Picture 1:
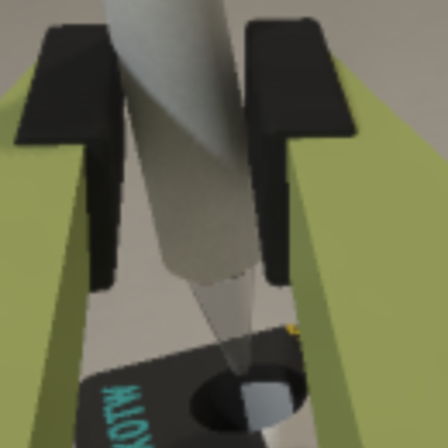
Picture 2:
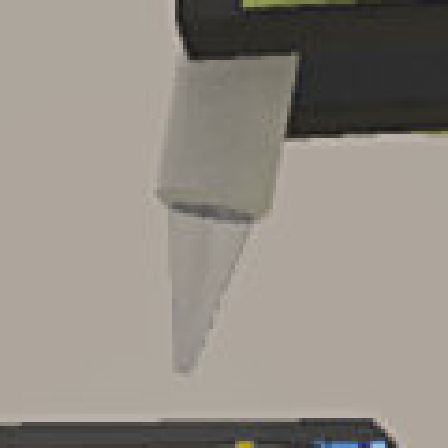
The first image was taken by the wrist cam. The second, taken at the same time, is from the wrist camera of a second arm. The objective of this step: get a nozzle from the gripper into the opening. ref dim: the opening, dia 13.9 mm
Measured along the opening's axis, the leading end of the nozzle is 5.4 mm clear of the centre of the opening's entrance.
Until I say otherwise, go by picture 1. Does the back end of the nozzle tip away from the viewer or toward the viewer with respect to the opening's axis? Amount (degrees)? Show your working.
If it were straight, the nozzle would be seen about 59° from end-on
It's seen about 49° from end-on
Its back end leans 59 - 49 = 10° toward the viewer, so its tip points away from the viewer
Final answer: toward, 10 deg
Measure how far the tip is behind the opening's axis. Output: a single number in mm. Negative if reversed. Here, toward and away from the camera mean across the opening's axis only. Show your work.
Picture 1: tip at [241, 369], opening at [248, 397]
Picture 2: tip at [182, 373], opening at [153, 429]
Let g be the gap along the axis, d the offset away from picture 1's camera, and s the offset to the right in picture 1
s ≈ -0.2 mm
In picture 1 it looks 3.0 mm out along the axis: 0.85 g + 0.53 d = 3.0
In picture 2 it looks 3.0 mm across the axis (right is positive): -0.99 d + 0.11 s = 3.0
Solving: g = 5.4 mm, d = -3.1 mm
Final answer: -3.1
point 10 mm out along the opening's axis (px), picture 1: [232, 319]
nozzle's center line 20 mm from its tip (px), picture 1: [210, 224]
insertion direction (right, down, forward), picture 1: [0.19, 0.95, 0.23]
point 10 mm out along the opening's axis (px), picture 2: [152, 327]
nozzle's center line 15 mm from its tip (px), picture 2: [208, 223]
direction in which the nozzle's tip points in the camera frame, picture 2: [-0.17, 0.99, 0.00]
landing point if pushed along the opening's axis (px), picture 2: [183, 428]
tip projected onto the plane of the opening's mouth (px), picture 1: [249, 411]
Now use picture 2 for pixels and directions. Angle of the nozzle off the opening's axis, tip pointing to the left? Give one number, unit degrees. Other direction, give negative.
+11
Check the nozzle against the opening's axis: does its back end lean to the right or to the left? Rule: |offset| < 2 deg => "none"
right
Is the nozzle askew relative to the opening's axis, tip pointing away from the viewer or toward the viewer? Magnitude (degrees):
away, 1 deg
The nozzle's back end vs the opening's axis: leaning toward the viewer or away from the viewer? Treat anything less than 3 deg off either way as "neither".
neither
